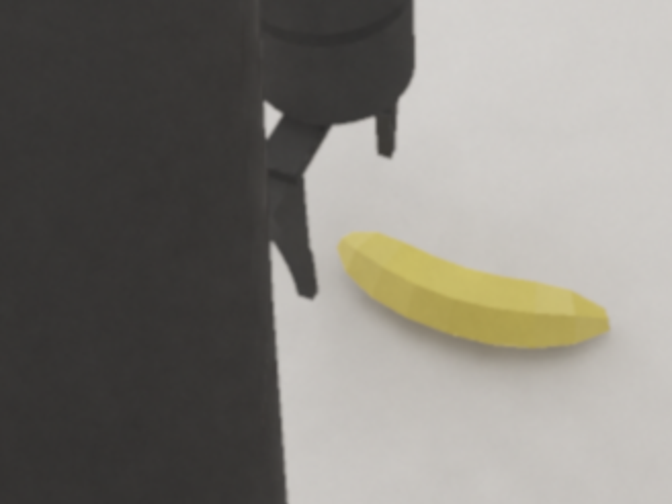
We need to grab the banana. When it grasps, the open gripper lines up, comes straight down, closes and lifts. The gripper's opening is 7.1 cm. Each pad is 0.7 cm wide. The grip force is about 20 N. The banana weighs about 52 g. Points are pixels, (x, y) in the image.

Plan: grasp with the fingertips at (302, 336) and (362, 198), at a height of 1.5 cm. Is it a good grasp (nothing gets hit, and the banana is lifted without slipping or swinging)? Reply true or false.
false
